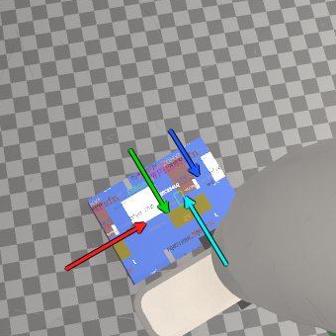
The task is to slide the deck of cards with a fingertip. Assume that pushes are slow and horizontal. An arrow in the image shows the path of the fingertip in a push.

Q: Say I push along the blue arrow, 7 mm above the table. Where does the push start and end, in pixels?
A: From (170, 130) to (197, 174)

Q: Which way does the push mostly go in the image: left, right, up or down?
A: down

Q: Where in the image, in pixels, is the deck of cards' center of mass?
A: (167, 210)

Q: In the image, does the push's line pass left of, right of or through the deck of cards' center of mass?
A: Right of it

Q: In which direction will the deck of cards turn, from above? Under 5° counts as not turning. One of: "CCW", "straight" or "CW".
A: CW
